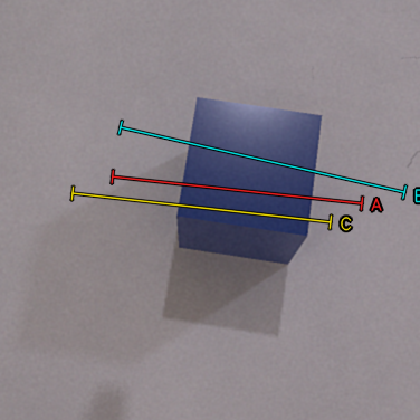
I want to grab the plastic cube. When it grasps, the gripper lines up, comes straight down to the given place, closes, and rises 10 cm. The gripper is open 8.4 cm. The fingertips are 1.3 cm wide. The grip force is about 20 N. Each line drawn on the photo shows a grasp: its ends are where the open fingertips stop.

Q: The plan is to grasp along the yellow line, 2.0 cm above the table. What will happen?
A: It's held firmly, and lifts cleanly.
